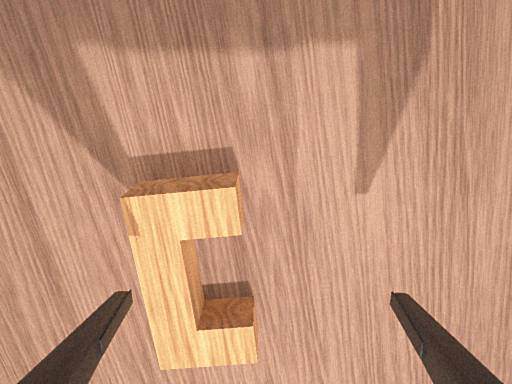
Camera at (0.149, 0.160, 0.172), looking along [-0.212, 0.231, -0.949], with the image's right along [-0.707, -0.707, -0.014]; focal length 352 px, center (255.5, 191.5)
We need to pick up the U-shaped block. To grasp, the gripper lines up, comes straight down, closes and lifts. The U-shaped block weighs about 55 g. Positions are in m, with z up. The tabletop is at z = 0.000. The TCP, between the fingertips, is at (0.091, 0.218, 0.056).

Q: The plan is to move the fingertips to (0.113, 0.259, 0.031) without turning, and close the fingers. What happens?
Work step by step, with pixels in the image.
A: Open fingertips: (59, 289) and (272, 290)
Their height above the table: 0.031 m
Way in: clear.
Between the pads: nothing. They close 0.005 m short of it.
Answer: The fingers miss it, and close on air.
